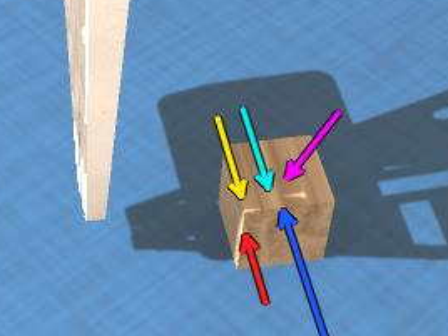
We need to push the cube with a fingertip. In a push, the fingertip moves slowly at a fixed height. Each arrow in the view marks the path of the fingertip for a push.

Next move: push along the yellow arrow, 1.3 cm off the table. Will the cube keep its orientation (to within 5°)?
No.
